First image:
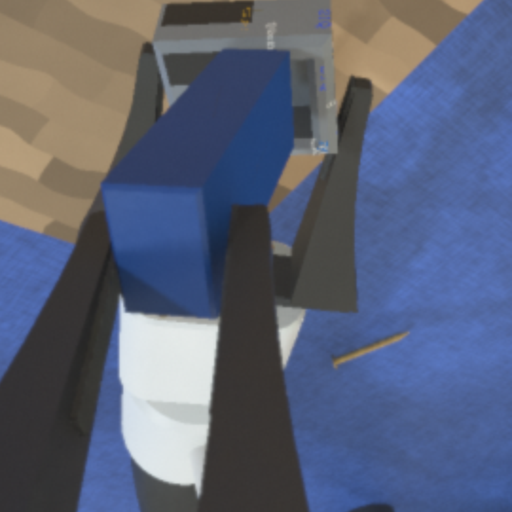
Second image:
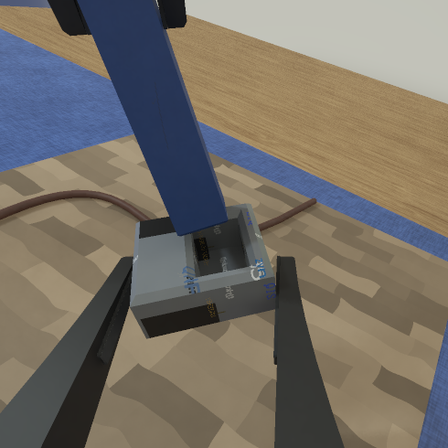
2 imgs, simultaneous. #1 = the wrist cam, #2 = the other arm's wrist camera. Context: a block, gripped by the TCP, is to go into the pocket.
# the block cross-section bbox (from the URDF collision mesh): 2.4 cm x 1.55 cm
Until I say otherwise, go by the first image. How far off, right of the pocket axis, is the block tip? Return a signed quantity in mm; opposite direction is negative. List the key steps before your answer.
Tip at (260, 97), pocket at (276, 107)
Gap along the axis ≈ 4.7 mm
Pushed straight in, it lands at (261, 85)
Its miss has a component of 16.3 px left
Scale that way ≈ 4.12 px/mm
Offset = 16.3 / 4.12 = 4.0 mm
Answer: -4.0
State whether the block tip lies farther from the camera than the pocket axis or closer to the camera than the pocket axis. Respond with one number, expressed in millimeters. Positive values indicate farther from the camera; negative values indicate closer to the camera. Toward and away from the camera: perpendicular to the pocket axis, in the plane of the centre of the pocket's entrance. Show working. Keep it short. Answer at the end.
The first image: tip at (260, 97), pocket at (276, 107)
The second image: tip at (203, 217), pocket at (217, 240)
Let g be the gap along the axis, d the offset away from the first image's camera, and s the offset to the right in the first image
s ≈ -4.0 mm
In the first image it looks -2.1 mm out along the axis: 0.65 g + 0.76 d + 0.01 s = -2.1
In the second image it looks 8.3 mm out along the axis: 0.76 g - 0.64 d - 0.11 s = 8.3
Solving: g = 4.7 mm, d = -6.7 mm
Answer: -6.7
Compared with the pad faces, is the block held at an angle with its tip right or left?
right
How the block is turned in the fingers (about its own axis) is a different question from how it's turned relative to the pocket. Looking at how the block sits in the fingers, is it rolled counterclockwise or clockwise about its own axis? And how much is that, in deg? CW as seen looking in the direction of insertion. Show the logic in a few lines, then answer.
Across its tip, its midline runs from (231, 96) to (289, 98)
Square in the fingers, that would run from (231, 97) to (289, 97)
So it's rolled about 1° clockwise
Answer: clockwise, 1°
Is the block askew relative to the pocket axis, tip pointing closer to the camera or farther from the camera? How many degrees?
farther, 17°
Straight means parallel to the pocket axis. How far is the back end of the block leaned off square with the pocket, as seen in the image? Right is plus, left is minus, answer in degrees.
-11°
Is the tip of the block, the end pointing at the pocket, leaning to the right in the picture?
Yes
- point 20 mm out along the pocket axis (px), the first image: (272, 164)
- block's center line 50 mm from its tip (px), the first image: (194, 200)
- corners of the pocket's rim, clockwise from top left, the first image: (235, 68), (306, 65), (313, 143), (248, 145)
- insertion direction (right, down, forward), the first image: [-0.02, -0.71, 0.70]
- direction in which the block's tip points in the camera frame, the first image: [0.13, -0.45, 0.88]
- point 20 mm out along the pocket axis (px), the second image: (206, 188)
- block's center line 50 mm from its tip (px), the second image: (139, 47)
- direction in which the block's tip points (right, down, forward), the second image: [0.23, 0.87, 0.44]
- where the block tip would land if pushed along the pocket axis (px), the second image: (206, 228)
